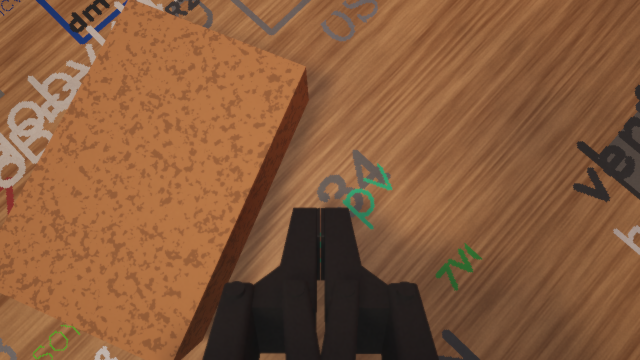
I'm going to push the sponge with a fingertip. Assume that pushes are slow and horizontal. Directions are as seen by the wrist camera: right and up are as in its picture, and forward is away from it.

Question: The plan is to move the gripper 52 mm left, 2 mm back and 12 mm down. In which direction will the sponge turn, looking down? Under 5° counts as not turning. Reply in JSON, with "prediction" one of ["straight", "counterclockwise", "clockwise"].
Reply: {"prediction": "clockwise"}

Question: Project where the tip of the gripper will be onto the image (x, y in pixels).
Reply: (173, 265)

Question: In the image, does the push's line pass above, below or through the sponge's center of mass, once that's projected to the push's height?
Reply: Below it
